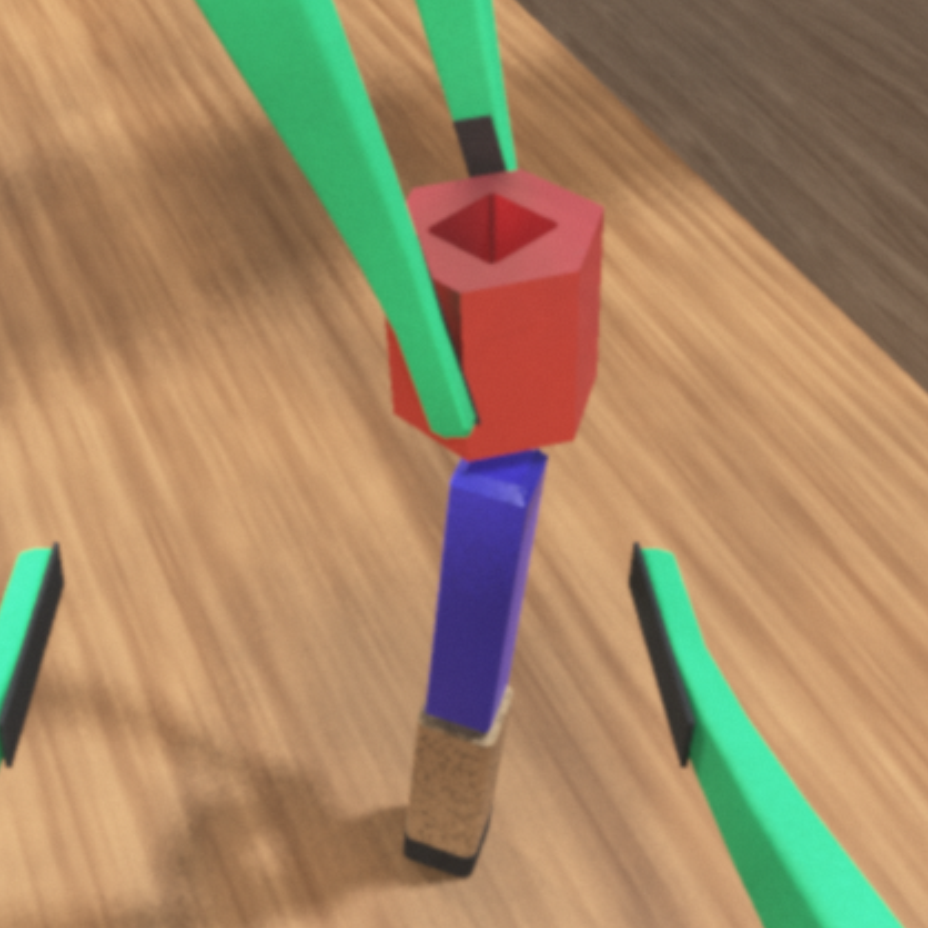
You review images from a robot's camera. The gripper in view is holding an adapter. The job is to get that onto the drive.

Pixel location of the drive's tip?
(500, 460)
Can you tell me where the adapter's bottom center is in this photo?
(495, 395)
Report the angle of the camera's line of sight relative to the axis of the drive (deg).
47
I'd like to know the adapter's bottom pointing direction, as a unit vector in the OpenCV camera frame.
[0.09, 0.72, 0.69]
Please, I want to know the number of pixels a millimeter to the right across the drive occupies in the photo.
6.5
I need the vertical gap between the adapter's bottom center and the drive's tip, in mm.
12.2
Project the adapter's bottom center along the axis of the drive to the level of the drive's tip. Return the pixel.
(487, 454)
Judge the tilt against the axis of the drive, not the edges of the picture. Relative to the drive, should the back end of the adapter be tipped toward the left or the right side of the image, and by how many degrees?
Toward the right side, 7 degrees
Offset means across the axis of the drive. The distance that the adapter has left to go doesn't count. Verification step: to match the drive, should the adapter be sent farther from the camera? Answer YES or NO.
NO
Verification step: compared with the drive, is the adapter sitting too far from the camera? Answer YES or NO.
YES
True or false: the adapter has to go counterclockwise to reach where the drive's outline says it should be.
True.
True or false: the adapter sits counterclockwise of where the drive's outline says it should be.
False.
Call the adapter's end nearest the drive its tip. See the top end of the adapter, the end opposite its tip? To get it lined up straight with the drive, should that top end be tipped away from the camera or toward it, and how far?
Toward the camera, 2 degrees.
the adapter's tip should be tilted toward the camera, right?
no
